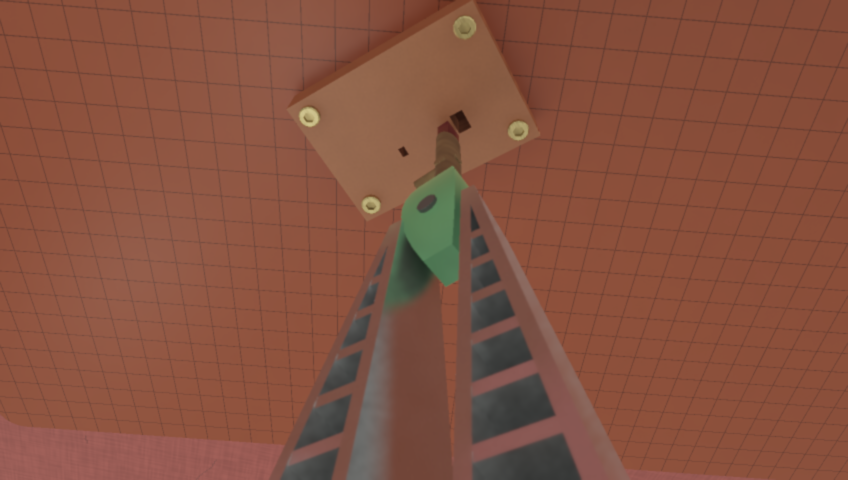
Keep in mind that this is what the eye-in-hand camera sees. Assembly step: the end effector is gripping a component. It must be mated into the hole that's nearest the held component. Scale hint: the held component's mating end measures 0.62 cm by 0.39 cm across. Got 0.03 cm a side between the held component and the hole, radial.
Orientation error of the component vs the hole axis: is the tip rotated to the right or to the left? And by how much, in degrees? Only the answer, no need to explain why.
0.1 degrees right
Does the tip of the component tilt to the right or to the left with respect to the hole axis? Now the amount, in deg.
0.1 degrees right
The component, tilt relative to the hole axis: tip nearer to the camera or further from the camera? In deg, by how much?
0.1 degrees further
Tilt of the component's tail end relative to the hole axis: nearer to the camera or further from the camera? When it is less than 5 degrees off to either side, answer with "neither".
neither
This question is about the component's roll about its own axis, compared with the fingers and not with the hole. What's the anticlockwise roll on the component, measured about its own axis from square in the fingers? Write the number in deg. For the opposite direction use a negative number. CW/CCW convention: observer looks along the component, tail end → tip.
6.2
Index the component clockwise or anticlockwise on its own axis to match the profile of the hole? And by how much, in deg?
6.2 degrees clockwise
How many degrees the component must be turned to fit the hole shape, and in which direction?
6.2° clockwise
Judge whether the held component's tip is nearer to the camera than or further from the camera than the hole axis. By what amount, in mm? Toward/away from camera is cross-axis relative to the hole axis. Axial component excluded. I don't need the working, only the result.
2 mm further
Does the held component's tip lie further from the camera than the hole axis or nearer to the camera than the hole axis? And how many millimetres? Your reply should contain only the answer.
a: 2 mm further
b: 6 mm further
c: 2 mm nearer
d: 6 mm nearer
a
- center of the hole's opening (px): [460, 121]
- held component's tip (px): [448, 130]
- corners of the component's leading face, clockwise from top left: [437, 126], [447, 120], [458, 135], [448, 141]
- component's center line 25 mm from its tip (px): [448, 164]
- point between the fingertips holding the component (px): [449, 233]
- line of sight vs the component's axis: 22.0 degrees
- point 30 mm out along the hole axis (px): [462, 161]
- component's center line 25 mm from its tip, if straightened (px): [448, 164]
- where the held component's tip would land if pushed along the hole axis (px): [448, 128]
